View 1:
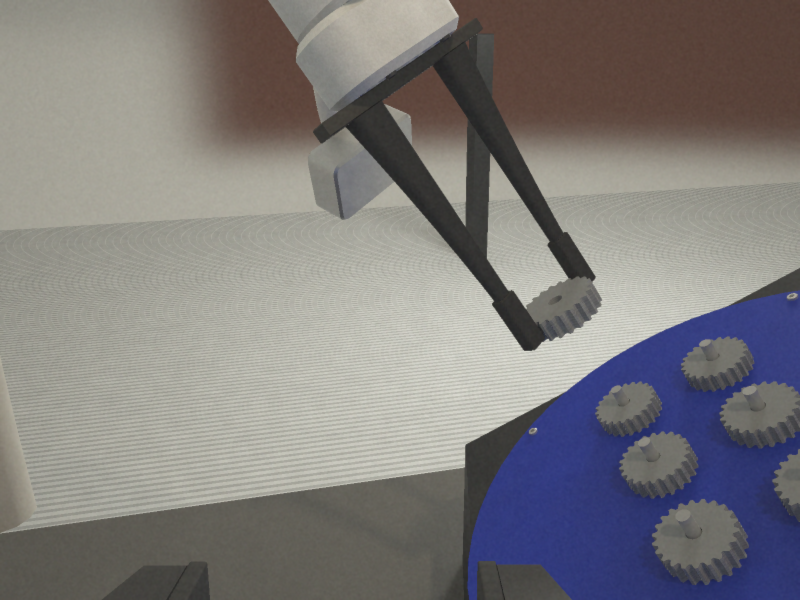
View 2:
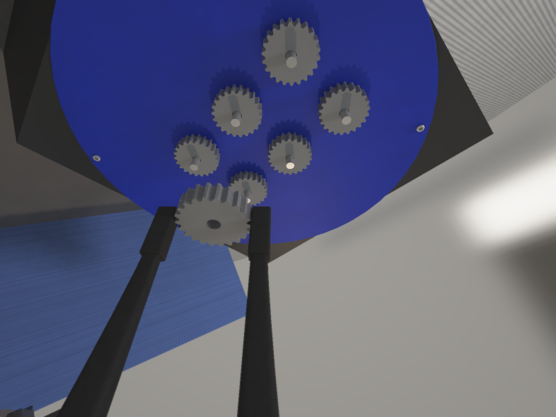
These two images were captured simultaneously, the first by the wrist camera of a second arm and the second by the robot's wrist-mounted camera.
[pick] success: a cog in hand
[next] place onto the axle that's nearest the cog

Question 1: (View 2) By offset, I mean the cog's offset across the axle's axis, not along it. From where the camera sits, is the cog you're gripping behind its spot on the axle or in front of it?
Behind
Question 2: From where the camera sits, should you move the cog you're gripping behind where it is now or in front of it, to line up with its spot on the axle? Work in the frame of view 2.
In front
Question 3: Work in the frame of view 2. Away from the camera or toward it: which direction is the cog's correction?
Toward the camera.
